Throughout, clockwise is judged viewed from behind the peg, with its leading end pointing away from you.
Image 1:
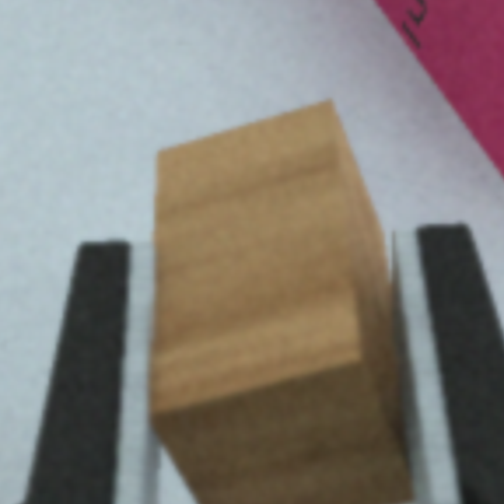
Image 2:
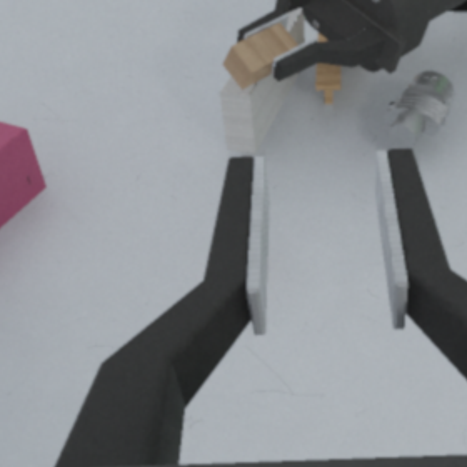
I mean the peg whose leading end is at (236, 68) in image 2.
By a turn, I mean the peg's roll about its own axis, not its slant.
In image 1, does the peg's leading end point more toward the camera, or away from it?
away

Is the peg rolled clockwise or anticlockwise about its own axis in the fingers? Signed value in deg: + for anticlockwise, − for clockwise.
17

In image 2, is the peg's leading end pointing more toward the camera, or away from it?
toward

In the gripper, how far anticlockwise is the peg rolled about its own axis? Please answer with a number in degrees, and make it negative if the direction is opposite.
17
